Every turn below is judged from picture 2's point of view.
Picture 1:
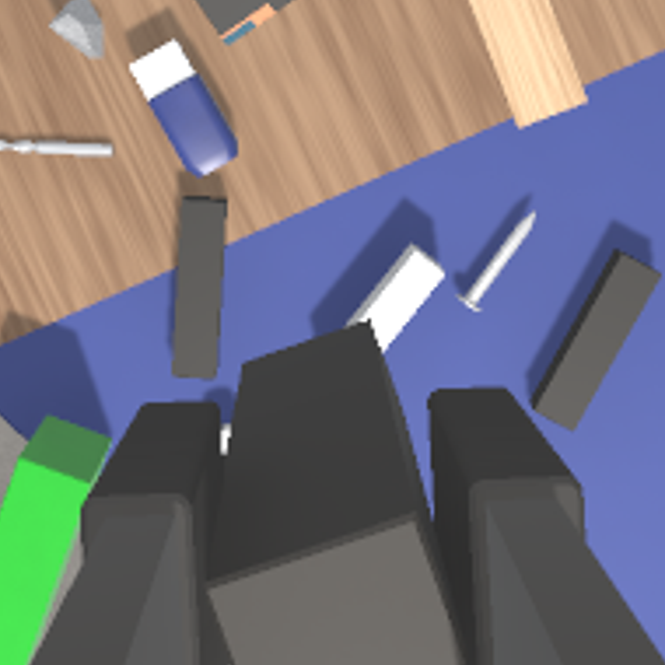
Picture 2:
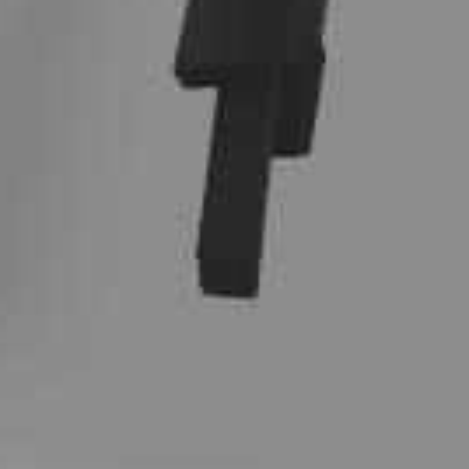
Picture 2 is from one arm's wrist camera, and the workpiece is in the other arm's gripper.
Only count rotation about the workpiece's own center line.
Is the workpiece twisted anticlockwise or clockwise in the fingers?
clockwise

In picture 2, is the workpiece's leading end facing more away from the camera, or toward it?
toward
